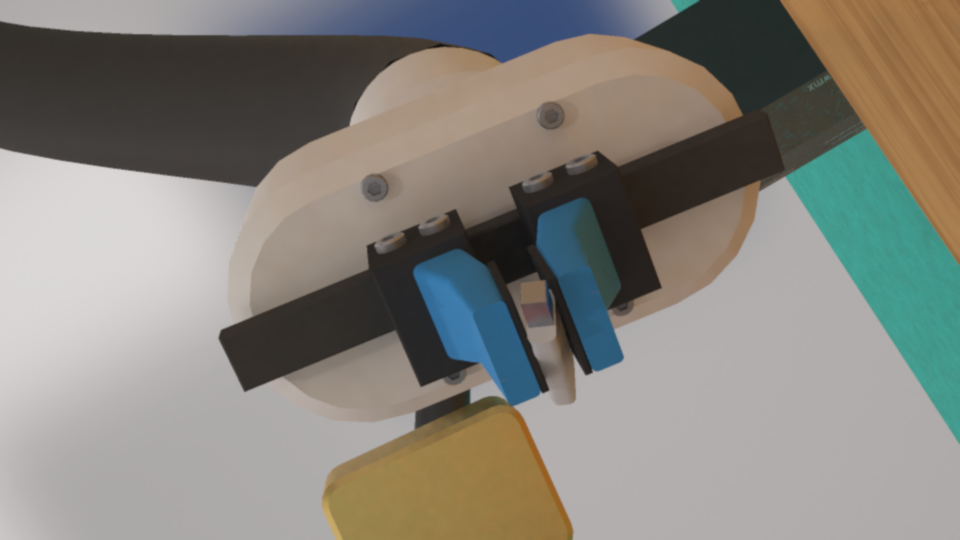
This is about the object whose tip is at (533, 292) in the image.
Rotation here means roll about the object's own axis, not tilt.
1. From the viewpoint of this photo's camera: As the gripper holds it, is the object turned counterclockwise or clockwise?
clockwise

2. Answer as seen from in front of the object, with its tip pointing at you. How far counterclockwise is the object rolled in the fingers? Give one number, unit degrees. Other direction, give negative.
-19

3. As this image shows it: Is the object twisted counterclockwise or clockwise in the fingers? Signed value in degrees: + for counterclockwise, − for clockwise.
-19

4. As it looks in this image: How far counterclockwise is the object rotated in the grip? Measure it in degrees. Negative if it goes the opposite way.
-19
